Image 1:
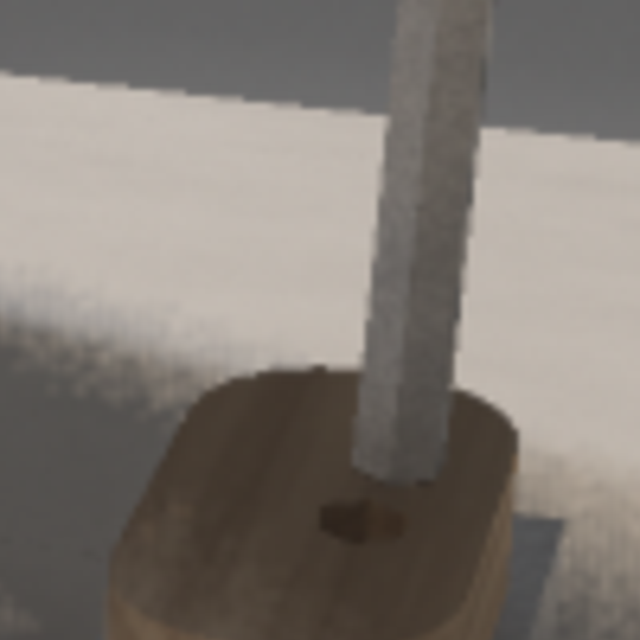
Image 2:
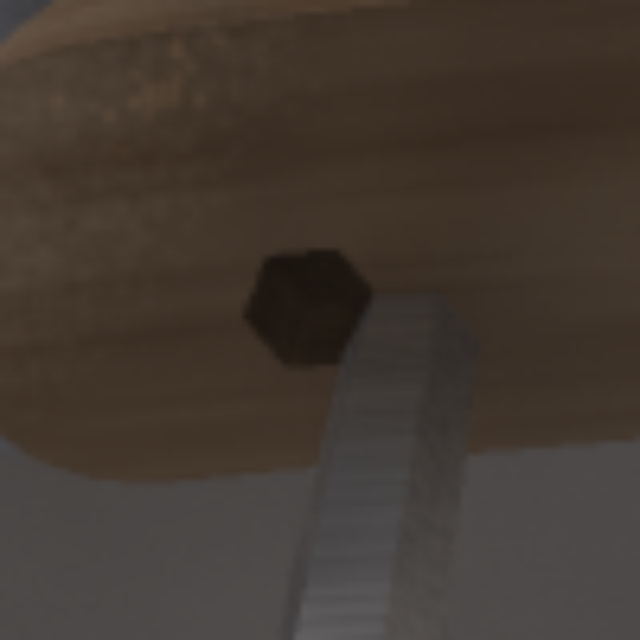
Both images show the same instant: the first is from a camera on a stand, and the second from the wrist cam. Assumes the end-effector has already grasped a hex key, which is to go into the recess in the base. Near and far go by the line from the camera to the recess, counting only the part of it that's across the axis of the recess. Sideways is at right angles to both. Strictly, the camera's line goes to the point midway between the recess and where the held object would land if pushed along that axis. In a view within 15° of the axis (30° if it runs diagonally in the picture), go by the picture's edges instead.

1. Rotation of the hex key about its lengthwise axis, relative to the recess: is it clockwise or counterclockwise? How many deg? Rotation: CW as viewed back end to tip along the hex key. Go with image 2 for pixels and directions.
2 deg clockwise
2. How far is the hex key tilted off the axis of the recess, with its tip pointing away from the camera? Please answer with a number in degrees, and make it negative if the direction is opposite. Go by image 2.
-1
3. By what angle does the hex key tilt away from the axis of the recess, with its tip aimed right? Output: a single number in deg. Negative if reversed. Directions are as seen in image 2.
-2
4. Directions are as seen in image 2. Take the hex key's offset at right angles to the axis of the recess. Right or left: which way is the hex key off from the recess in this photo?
It's off to the right.
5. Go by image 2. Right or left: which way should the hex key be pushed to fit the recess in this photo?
It should be pushed to the left.
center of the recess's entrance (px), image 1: [360, 521]
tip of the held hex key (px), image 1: [397, 469]
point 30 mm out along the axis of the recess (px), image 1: [384, 167]
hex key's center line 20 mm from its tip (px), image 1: [422, 236]
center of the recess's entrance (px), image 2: [311, 309]
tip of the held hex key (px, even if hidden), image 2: [412, 344]
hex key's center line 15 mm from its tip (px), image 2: [388, 474]
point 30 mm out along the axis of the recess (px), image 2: [216, 574]
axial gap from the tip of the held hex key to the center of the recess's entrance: 2 mm
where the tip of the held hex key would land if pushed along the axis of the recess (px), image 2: [417, 328]
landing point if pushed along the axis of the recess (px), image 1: [395, 494]
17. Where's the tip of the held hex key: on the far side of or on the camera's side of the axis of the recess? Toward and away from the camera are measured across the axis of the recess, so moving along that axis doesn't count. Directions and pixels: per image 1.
far side
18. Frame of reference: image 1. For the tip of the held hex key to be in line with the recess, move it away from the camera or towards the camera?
towards
